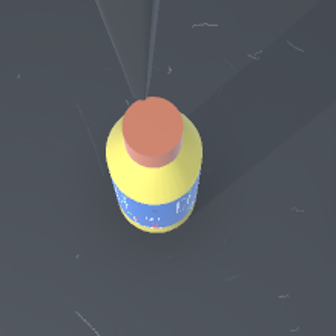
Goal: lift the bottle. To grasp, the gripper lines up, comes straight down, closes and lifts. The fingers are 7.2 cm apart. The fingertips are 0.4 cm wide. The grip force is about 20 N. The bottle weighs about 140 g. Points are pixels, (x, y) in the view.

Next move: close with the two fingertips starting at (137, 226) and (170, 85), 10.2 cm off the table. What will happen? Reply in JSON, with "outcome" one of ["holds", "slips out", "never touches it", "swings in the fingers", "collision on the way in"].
{"outcome": "holds"}
